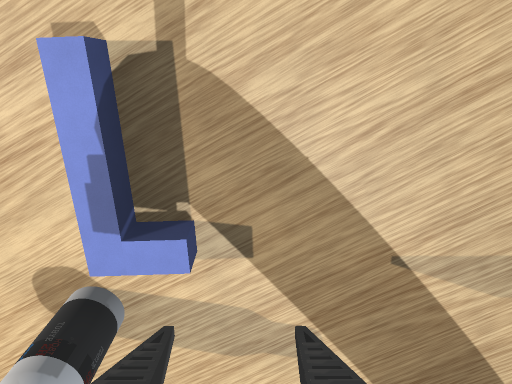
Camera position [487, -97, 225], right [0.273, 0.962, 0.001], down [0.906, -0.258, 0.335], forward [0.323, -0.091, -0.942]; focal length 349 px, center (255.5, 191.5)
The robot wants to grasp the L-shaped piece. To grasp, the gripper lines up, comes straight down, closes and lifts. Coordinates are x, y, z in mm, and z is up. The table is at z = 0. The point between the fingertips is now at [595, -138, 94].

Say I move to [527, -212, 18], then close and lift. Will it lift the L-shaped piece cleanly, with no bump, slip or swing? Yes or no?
Yes

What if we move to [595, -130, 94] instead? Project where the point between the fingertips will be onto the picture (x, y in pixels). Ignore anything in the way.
[252, 326]

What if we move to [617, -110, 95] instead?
[304, 356]

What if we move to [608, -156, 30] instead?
[219, 283]

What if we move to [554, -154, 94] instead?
[170, 265]
